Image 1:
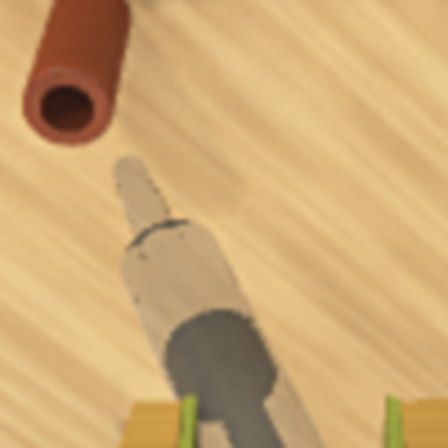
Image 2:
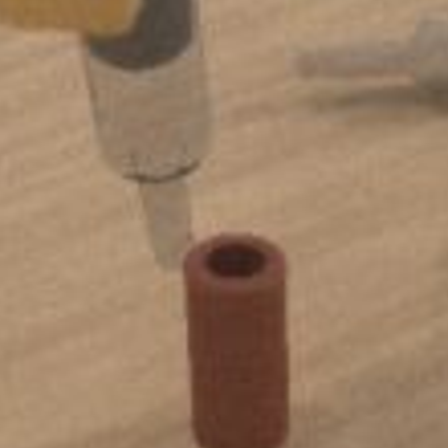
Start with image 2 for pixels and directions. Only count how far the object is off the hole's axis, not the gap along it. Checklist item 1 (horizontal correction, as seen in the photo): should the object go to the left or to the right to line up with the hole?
Right
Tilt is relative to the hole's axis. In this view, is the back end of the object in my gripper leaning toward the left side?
Yes
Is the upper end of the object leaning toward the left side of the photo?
Yes
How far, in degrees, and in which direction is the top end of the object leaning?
3° to the left
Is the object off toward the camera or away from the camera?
toward the camera
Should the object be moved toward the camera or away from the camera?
away from the camera
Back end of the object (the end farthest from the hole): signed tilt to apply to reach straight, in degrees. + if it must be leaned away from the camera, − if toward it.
19°
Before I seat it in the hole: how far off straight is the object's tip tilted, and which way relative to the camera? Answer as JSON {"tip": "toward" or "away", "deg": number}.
{"tip": "away", "deg": 19}
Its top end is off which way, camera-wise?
Toward the camera.
